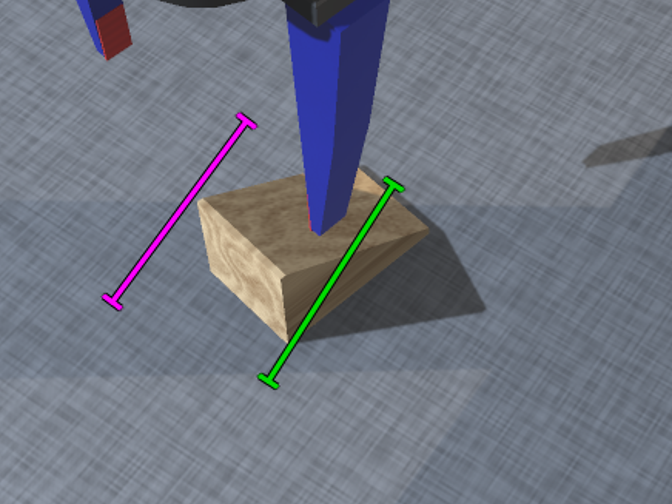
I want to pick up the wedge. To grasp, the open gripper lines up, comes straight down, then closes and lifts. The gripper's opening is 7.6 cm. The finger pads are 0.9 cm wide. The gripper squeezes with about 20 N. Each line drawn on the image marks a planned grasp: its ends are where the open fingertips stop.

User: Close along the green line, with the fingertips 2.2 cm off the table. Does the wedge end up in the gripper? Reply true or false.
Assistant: false
